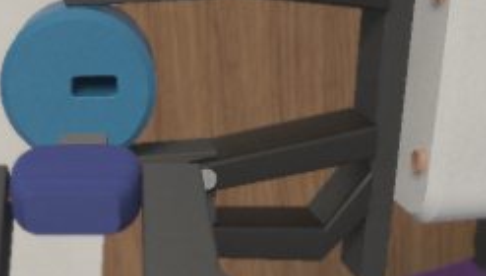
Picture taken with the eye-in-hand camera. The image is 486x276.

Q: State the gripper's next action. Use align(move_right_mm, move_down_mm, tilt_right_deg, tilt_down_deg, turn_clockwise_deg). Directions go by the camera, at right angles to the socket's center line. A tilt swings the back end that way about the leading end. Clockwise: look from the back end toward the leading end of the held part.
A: align(0.4, -1.6, 0, 0, -1)
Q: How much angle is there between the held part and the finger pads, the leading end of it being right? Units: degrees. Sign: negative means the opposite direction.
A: 0.2
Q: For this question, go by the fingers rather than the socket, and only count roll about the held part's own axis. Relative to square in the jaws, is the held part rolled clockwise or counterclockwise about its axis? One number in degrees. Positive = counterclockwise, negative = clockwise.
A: 0.0
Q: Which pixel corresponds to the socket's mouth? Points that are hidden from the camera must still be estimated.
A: (94, 86)
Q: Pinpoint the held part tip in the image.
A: (85, 139)
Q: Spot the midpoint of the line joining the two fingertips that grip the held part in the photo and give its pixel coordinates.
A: (76, 183)
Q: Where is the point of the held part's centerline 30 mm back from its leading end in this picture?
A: (73, 207)
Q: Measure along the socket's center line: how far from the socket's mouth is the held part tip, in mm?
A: Unclear from nearly end-on: probably 20 to 38 mm. A side view would settle it.
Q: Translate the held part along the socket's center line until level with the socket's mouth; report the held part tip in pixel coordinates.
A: (92, 95)
